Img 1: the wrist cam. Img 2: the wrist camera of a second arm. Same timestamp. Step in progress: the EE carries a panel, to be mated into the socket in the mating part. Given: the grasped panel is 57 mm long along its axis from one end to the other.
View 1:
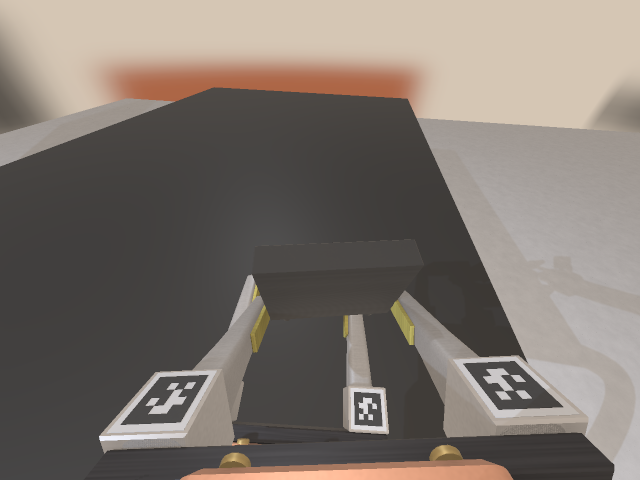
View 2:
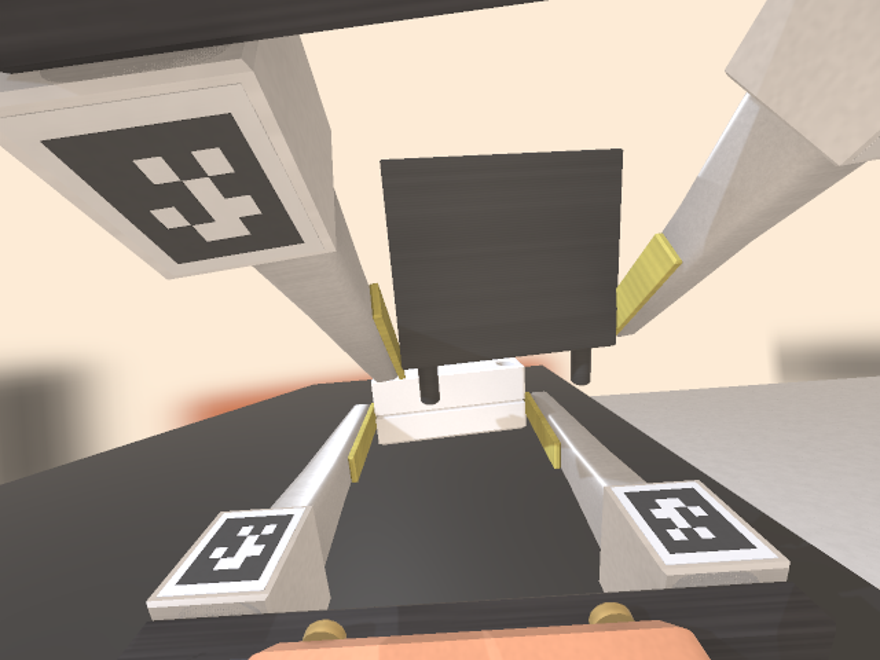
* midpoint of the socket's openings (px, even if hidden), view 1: [302, 267]
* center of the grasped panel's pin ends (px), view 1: [327, 313]
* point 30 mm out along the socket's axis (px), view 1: [300, 237]
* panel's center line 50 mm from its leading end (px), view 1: [336, 266]
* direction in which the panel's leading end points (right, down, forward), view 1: [-0.03, 0.58, 0.81]
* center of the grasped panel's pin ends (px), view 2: [507, 392]
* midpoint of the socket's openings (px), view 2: [447, 368]
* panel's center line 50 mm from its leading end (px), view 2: [500, 193]
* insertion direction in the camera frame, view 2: [0.08, 0.97, 0.22]
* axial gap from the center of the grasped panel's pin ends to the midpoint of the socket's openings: 1.7 mm
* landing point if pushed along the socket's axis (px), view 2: [507, 397]
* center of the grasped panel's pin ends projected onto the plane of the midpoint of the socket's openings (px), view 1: [327, 314]
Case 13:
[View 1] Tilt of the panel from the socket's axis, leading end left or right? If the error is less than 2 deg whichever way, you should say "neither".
neither
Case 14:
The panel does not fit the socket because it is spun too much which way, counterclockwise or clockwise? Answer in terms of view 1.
counterclockwise
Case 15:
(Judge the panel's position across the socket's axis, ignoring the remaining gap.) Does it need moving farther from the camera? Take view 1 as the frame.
Yes.
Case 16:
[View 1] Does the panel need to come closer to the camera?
No.
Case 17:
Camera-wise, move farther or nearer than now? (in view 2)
Farther
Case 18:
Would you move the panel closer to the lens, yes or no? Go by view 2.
No
